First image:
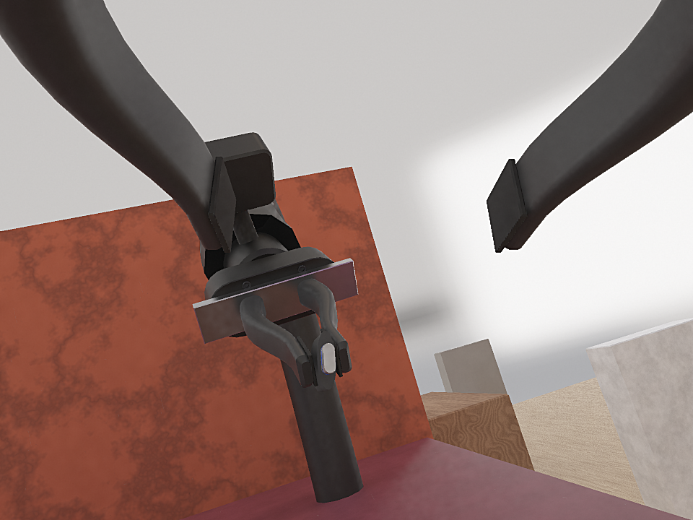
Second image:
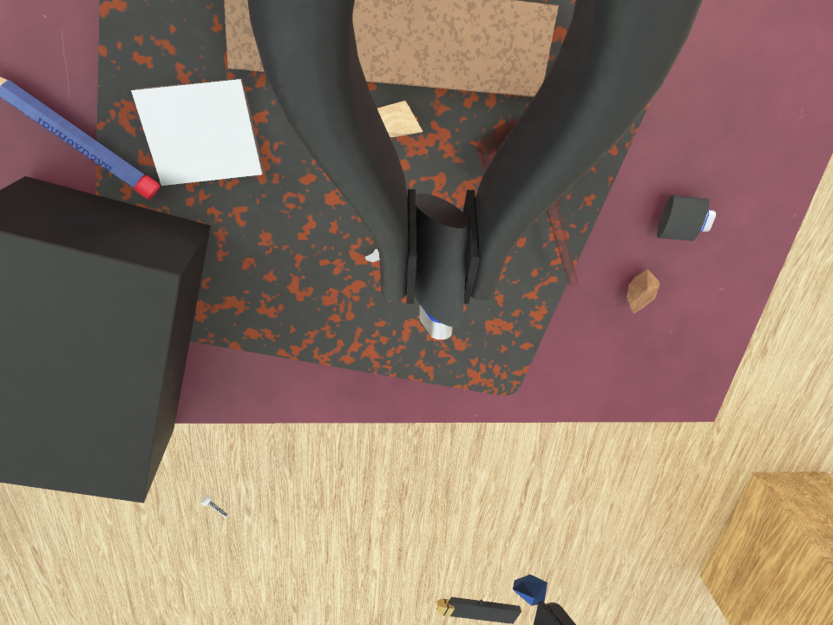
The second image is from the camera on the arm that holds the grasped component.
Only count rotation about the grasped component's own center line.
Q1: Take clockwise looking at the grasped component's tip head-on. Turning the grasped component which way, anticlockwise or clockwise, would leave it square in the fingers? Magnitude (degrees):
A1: anticlockwise, 16 degrees
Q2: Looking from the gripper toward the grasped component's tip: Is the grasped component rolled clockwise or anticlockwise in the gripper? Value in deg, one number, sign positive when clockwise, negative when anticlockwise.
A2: -16
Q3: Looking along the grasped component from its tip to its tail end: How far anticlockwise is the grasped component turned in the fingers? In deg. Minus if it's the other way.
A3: -16
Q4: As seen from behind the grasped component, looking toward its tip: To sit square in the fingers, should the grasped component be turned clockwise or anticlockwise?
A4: clockwise
